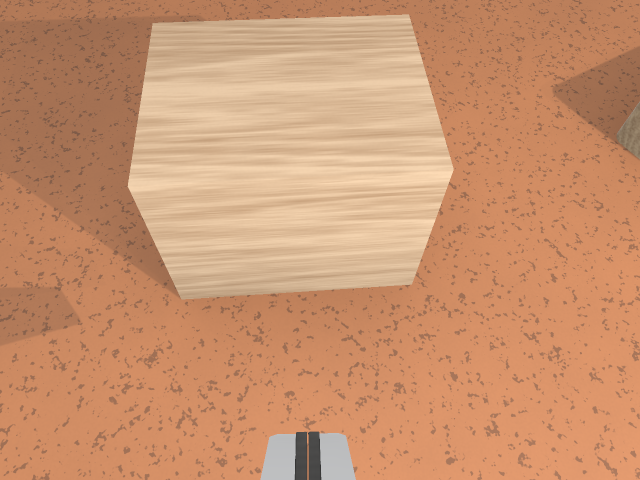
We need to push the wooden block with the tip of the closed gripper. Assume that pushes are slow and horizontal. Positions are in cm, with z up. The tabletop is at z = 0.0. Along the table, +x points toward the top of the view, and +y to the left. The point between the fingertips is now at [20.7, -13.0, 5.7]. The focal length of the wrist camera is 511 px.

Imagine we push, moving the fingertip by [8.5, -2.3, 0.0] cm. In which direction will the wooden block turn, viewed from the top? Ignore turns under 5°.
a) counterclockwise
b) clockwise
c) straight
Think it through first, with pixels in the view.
The push goes from [307, 447] to [396, 121].
In the view, it goes mostly up.
The center of mass is at [290, 162]. Projected to the push's height, it's at [288, 99].
The push's line passes right of the center of mass.
Pushing up, right of the center of mass, turns it counterclockwise.
Answer: a

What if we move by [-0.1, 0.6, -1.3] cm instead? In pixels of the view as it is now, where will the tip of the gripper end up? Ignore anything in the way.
[279, 466]
